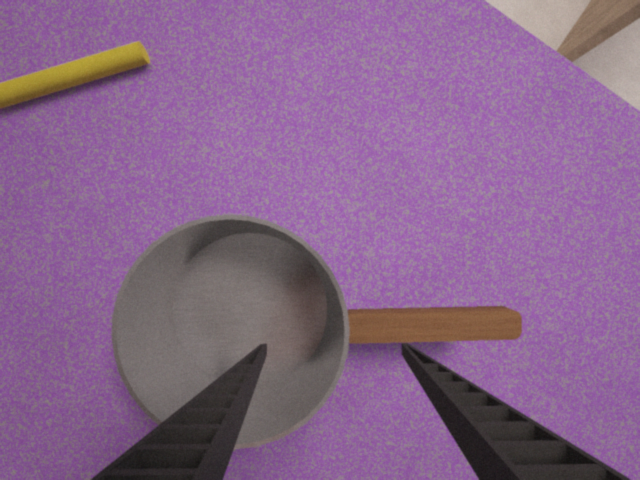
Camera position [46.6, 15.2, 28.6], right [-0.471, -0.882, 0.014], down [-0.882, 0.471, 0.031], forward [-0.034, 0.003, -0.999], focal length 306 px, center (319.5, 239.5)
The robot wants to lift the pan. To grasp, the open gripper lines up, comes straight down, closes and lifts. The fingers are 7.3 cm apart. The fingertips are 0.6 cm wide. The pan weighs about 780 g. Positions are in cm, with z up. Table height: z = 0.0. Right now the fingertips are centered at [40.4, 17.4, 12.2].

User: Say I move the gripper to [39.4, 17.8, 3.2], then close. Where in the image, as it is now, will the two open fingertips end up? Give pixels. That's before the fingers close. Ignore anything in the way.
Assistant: [285, 320] and [372, 320]

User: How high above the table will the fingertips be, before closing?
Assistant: 3.2 cm

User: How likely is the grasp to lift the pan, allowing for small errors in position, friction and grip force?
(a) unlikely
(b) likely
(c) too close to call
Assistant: a
